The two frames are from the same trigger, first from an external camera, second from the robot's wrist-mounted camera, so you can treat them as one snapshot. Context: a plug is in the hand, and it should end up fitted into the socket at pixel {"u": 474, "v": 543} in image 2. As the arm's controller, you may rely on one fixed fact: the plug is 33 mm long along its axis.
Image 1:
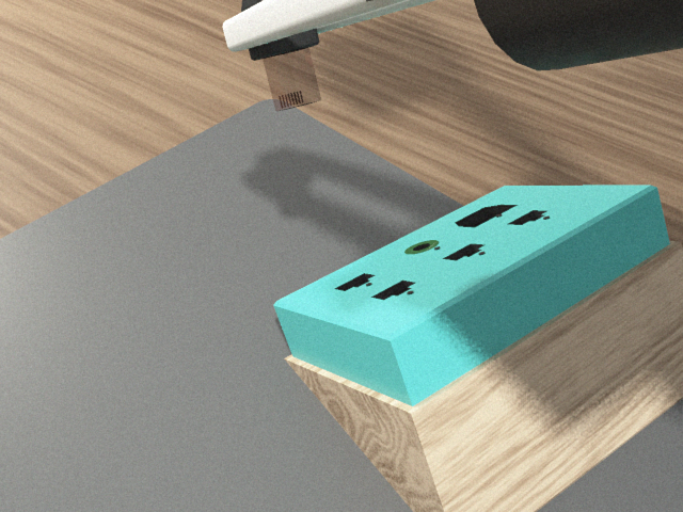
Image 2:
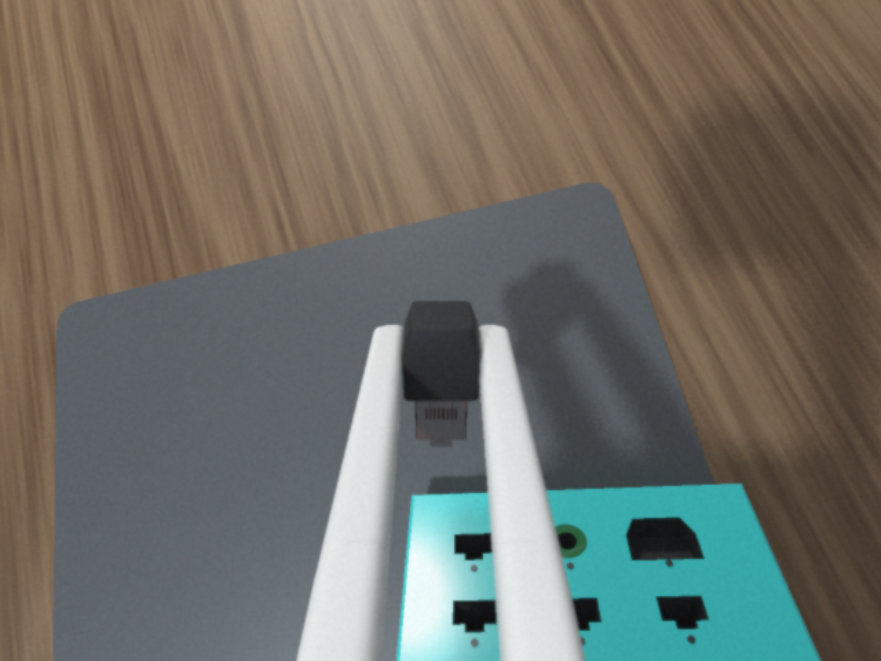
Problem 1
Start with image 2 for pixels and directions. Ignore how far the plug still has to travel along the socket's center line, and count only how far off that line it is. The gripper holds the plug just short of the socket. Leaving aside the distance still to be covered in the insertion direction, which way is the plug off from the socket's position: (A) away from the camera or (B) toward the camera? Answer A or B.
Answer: B
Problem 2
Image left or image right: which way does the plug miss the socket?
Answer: Image left
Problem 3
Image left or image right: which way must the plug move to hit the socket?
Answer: Image right
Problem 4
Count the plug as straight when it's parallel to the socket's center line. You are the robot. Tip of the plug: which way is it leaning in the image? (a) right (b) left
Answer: b
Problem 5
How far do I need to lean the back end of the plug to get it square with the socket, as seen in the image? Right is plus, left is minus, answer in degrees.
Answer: -5.6°
